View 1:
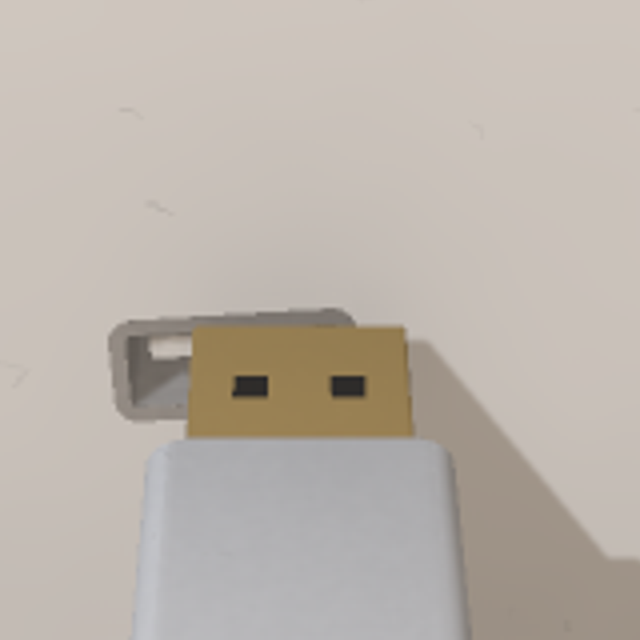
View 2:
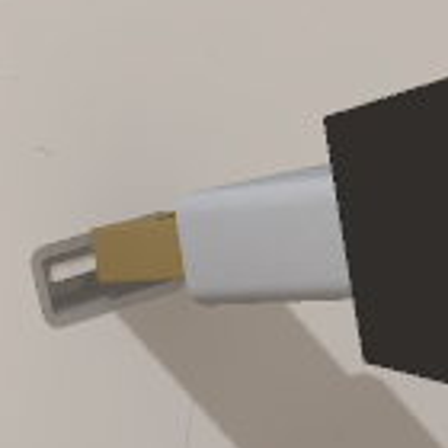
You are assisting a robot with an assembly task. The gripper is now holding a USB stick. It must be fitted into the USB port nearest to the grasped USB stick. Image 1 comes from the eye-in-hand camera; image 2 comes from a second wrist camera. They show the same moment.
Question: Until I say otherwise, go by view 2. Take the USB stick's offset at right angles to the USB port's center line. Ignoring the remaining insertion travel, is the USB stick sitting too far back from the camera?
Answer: Yes.
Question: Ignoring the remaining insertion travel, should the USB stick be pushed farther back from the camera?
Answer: No.
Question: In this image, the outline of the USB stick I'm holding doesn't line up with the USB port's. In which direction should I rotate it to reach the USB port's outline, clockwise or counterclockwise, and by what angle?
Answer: Counterclockwise, 4°.
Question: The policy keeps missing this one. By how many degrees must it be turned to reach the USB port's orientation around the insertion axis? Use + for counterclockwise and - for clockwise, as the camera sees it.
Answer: 4°
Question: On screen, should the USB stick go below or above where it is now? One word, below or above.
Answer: below
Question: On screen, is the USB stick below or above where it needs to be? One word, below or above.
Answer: above
